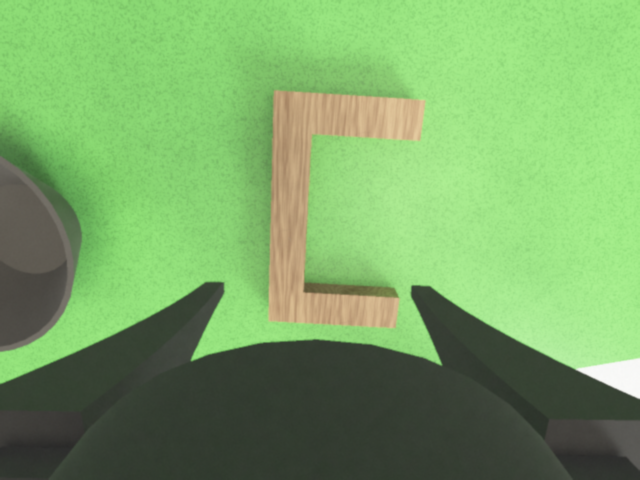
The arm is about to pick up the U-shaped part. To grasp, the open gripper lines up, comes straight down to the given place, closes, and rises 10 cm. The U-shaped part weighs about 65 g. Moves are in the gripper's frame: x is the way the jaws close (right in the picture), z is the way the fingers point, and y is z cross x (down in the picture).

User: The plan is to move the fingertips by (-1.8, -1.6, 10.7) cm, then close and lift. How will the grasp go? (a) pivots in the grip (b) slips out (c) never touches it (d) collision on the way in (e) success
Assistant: e

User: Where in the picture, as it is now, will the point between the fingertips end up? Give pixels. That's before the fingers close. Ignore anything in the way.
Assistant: (290, 196)

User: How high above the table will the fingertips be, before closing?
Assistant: 1.0 cm

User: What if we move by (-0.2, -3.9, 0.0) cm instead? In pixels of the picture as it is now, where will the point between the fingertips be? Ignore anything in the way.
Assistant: (314, 181)

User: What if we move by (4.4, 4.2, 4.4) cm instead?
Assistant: (403, 330)
